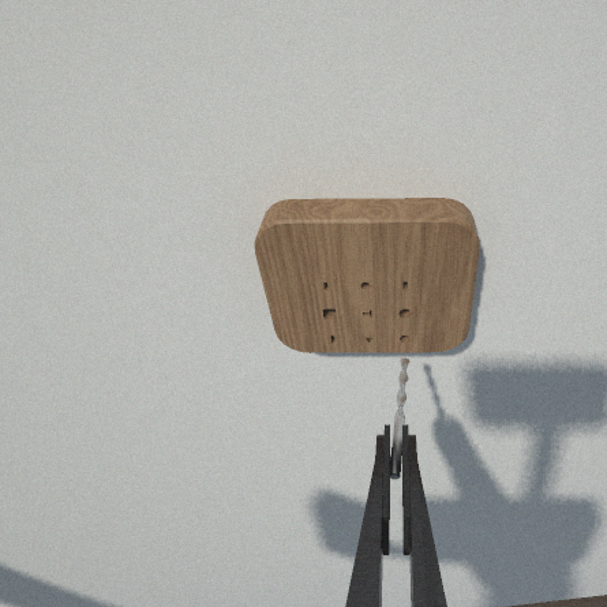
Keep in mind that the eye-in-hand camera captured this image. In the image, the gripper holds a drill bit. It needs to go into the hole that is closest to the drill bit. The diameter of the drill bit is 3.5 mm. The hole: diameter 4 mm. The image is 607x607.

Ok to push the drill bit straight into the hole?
No. Tilt the drill bit's tail end 5 degrees right and 2 degrees toward the camera, pivoting on its leading end. Then slide it straight in.
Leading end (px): [405, 359]
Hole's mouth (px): [405, 339]
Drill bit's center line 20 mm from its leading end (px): [401, 401]
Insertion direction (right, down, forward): [0.00, -0.71, 0.71]
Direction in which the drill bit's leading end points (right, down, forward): [0.08, -0.74, 0.67]
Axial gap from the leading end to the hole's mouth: 11 mm
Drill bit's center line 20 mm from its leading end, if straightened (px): [406, 400]
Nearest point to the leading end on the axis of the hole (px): [405, 359]
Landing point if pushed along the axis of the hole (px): [405, 339]
